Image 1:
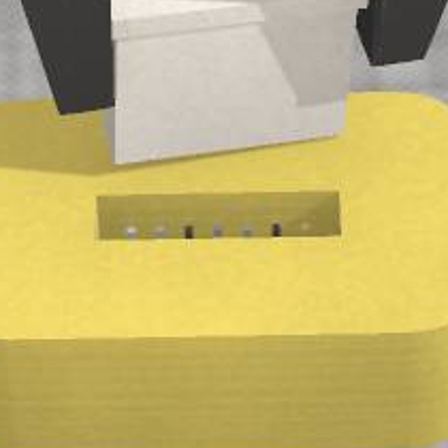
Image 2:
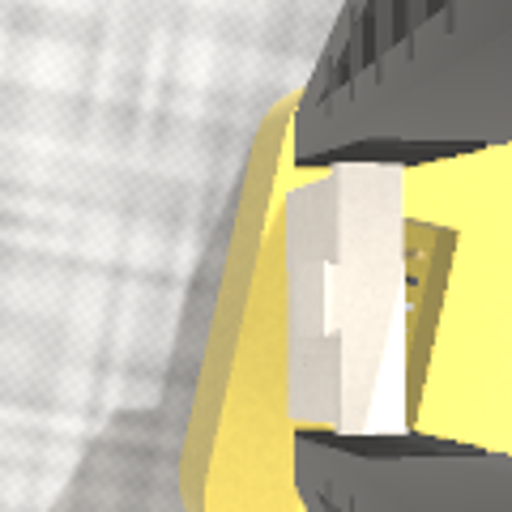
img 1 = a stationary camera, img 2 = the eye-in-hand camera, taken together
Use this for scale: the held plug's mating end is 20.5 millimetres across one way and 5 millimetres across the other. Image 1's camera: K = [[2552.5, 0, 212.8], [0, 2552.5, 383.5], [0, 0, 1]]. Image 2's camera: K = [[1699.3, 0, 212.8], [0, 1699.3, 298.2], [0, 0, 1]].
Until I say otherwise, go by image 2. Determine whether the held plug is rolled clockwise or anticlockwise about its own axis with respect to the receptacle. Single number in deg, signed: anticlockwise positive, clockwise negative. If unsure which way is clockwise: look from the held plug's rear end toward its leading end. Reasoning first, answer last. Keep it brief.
Across its leading end, its midline runs from (311, 192) to (314, 418)
Matched to the receptacle, that would run from (335, 195) to (289, 415)
So it's rolled about 13° anticlockwise
Answer: +13
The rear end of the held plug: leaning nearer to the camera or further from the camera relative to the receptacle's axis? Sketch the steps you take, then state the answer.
If it were straight, the held plug would be seen about 14° from end-on
It's seen about 16° from end-on
Its rear end leans 16 - 14 = 2° further from the camera, so its leading end points nearer to the camera
Answer: further
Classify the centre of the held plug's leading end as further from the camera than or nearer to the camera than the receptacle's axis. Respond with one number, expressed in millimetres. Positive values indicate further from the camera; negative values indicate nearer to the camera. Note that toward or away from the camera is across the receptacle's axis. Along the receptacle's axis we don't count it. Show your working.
Image 2: leading end at (312, 305), receptacle at (407, 333)
Image 1: leading end at (223, 132), receptacle at (217, 215)
Let g be the gap along the axis, d the offset away from image 2's camera, and s the offset downward in image 2
s ≈ -1.4 mm
In image 2 it looks -8.8 mm out along the axis: 0.29 g + 0.96 d + 0.02 s = -8.8
In image 1 it looks 7.3 mm out along the axis: 0.71 g - 0.7 d - 0.05 s = 7.3
Solving: g = 0.9 mm, d = -9.4 mm
Answer: -9.4
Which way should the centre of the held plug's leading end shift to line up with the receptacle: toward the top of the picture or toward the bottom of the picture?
down
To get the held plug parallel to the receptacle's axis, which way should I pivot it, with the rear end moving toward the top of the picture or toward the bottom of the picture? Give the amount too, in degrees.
4° down
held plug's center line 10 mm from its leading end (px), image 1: (228, 47)
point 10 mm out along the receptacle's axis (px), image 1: (214, 129)
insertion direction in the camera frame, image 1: [0.03, 0.67, 0.75]
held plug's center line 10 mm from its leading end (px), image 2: (345, 301)
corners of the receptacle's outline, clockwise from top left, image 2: (404, 215), (460, 229), (410, 451), (353, 438)
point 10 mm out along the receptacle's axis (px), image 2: (441, 338)
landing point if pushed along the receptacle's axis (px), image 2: (310, 304)
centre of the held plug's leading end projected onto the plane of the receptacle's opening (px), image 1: (223, 139)
